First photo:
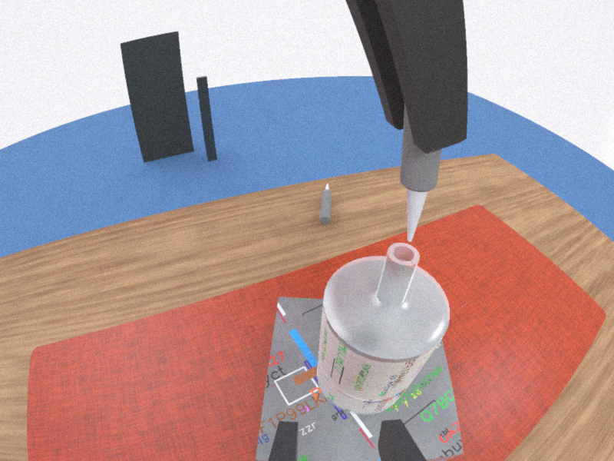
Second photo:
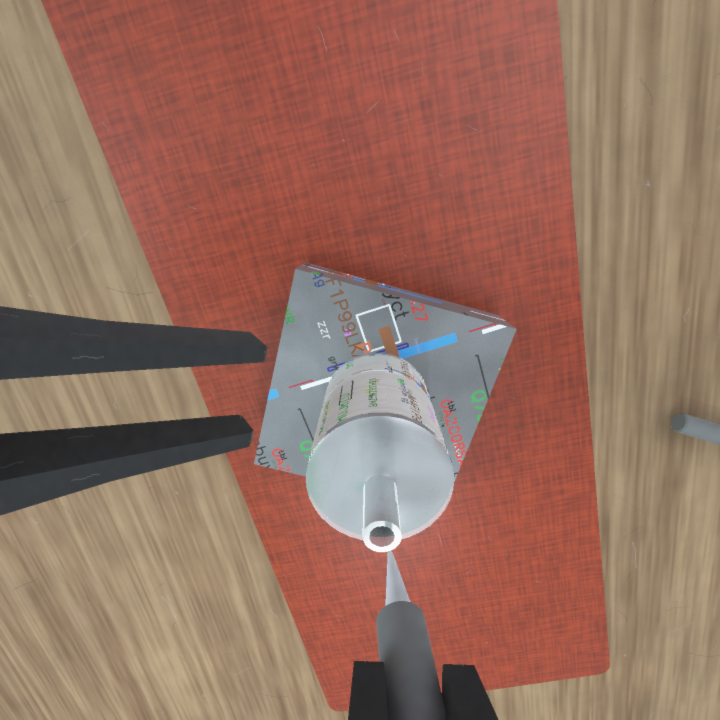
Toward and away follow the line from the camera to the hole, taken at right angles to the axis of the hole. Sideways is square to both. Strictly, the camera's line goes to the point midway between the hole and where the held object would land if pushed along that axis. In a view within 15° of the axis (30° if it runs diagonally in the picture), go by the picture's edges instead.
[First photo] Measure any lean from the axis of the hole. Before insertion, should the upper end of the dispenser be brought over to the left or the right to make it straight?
right
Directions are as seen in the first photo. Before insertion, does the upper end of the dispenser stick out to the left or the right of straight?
left
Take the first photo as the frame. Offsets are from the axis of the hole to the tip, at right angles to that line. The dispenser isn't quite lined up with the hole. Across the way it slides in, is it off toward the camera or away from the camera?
away
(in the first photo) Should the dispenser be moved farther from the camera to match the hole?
No
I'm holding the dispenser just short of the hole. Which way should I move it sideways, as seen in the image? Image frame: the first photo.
Left.
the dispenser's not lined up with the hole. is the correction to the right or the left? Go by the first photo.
to the left
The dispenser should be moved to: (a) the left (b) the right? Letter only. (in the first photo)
a
